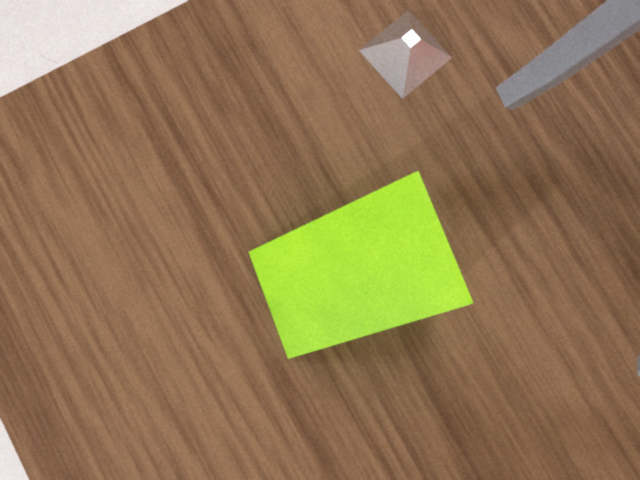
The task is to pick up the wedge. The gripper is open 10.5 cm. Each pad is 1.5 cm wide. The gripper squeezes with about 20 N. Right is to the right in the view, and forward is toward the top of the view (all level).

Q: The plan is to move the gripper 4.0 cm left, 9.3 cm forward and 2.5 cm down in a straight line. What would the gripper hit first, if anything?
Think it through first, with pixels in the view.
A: Path of the gripper's tip: (571, 232) to (440, 36)
Height above the table: 5.2 cm to 2.7 cm
Nothing is in the way.
Answer: Nothing
